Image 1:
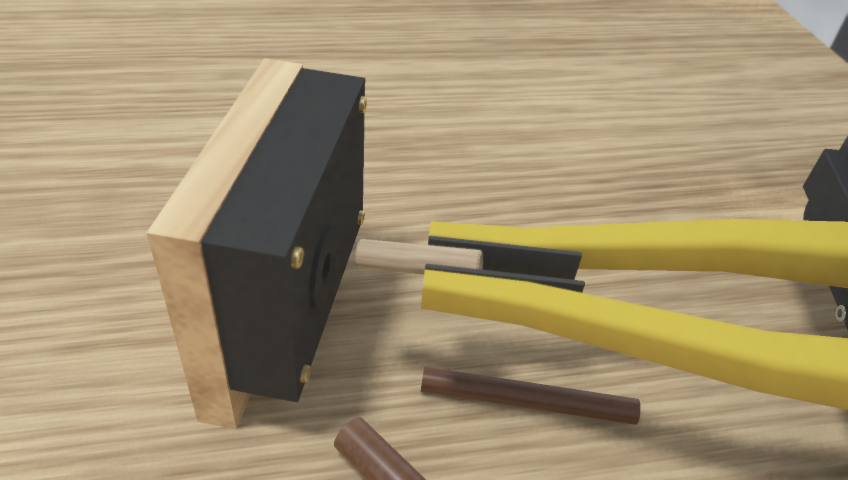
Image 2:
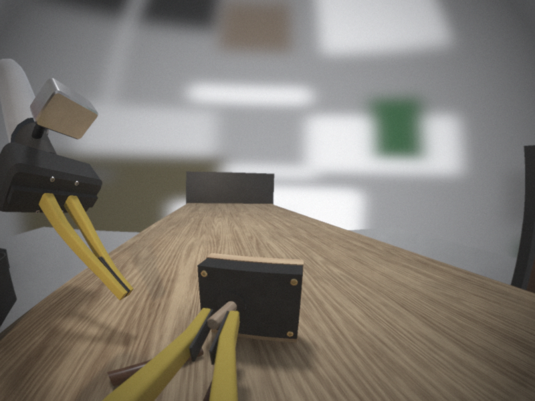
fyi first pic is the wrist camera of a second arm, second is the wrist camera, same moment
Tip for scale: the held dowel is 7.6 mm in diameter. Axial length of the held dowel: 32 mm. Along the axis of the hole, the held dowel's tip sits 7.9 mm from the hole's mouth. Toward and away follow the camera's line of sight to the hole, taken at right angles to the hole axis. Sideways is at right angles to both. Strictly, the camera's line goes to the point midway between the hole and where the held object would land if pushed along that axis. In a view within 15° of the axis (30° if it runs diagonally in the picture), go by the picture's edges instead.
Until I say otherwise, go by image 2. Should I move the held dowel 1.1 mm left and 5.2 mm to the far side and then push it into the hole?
No. Swing the held dowel's tail end 7° right and 7° to the far side, pivoting on its leading end. Then make that move, and guide it straight in.
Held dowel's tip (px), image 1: [358, 253]
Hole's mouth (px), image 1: [326, 268]
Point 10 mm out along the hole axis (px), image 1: [363, 274]
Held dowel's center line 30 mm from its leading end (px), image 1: [472, 264]
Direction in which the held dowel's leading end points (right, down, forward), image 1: [-0.97, -0.09, 0.23]
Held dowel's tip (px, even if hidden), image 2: [231, 306]
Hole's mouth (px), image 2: [230, 305]
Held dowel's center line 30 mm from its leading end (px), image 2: [214, 322]
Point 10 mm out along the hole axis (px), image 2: [226, 312]
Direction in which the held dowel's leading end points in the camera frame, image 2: [0.19, 0.10, 0.98]
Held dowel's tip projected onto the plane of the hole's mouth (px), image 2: [234, 301]
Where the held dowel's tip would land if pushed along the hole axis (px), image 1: [329, 248]
